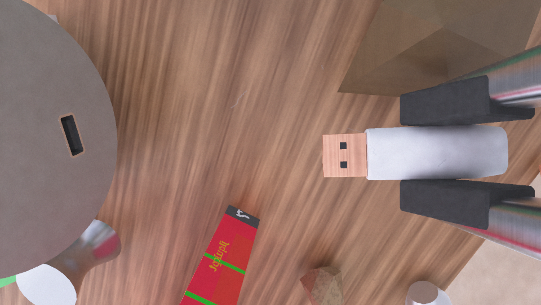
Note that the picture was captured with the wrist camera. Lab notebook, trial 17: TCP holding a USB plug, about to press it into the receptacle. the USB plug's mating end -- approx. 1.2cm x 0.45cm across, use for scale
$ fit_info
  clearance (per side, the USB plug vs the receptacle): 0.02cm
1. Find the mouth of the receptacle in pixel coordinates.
(72, 135)

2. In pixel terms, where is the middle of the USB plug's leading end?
(322, 155)

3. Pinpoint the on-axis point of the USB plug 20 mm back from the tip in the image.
(396, 153)

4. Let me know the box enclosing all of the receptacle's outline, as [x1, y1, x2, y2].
[59, 114, 83, 156]

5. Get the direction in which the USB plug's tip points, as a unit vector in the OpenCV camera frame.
[-0.98, 0.03, 0.17]

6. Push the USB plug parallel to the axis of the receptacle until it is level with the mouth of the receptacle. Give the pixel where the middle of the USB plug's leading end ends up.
(76, 161)

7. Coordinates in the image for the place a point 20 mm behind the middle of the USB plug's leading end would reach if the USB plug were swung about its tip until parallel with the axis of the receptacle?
(395, 154)

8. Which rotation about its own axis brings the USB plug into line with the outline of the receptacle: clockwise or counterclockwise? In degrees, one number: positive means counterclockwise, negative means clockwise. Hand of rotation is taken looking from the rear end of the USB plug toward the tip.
20

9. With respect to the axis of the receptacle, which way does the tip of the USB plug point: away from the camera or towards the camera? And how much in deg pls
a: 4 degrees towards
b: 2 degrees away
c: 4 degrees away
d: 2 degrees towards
b

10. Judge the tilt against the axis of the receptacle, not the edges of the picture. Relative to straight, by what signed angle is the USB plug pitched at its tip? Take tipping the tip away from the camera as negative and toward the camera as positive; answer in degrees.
-2°

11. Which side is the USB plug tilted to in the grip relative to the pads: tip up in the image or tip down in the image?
Down

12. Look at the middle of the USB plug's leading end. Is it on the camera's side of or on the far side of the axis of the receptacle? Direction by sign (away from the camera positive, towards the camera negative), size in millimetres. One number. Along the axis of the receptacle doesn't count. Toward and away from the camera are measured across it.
1.2

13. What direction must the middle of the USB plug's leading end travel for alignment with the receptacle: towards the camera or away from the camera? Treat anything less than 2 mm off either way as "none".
none
